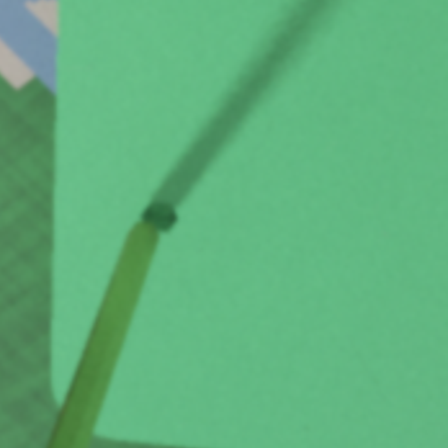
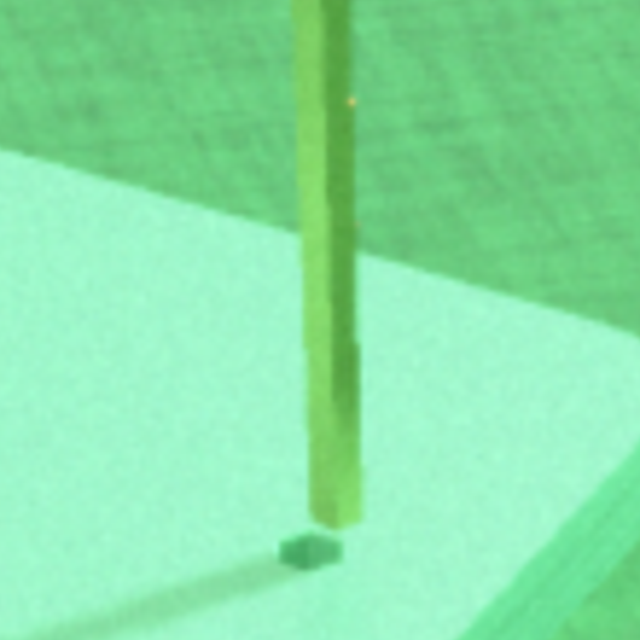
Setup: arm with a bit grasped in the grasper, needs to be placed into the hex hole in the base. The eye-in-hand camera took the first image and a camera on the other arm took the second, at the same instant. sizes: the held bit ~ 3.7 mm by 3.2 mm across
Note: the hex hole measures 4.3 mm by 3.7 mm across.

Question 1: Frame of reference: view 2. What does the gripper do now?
Tilt the bit's back end 9 deg away from the camera, pivoting on its tip. Move the bit 1.6 mm left. Then guide it straight in.
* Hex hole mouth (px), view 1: (159,217)
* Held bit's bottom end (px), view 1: (144,234)
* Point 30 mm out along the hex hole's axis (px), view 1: (133,370)
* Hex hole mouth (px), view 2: (309,550)
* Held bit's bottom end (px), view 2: (336,514)
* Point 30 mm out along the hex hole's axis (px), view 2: (310,109)
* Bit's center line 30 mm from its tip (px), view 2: (324,113)
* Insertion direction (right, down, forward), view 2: [-0.02, 0.85, 0.52]
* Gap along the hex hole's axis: 2.7 mm
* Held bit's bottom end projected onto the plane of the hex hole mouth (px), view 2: (336,551)
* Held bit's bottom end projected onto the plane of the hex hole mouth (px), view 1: (146,221)
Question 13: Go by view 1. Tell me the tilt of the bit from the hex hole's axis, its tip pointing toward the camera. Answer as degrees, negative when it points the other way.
-8
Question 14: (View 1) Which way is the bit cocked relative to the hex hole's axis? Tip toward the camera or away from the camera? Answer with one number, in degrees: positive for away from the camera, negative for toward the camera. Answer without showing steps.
+8
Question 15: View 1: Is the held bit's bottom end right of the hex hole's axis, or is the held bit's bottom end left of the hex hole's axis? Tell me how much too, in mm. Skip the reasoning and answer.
Left, 1.4 mm
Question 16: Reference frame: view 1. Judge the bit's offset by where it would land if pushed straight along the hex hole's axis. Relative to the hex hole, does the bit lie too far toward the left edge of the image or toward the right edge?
It lies too far toward the left edge.
